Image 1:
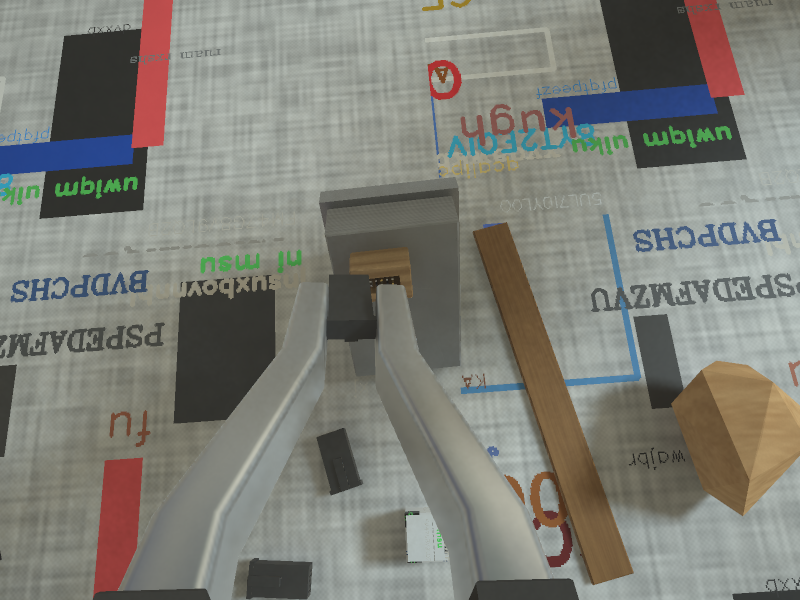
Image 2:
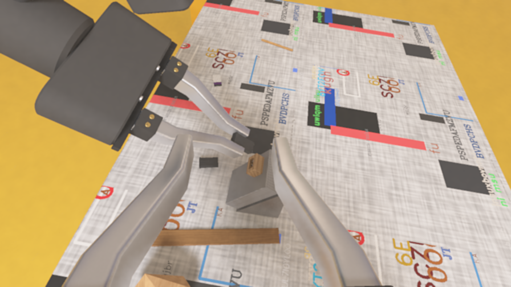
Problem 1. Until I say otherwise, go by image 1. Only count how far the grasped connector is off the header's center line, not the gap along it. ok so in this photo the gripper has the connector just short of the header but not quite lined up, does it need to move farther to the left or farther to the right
farther to the right
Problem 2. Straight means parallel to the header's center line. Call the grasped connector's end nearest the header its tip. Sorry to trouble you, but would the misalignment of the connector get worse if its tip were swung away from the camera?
Yes
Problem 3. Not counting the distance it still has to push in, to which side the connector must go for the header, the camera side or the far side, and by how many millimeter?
To the far side, 9 mm.
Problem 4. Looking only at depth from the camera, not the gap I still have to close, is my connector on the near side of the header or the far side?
It's on the near side.
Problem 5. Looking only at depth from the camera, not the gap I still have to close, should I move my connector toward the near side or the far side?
Toward the far side.
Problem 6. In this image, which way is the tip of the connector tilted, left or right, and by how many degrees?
Left, 3 degrees
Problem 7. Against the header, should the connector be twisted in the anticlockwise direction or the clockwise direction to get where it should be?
anticlockwise
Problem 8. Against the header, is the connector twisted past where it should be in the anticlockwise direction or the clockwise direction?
clockwise
